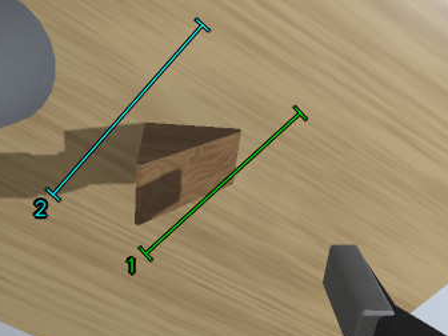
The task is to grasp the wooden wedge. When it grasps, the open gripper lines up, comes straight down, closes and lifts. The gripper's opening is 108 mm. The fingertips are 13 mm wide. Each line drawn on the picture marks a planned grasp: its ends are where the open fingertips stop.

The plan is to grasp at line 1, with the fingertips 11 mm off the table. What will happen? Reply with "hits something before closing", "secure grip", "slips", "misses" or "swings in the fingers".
slips
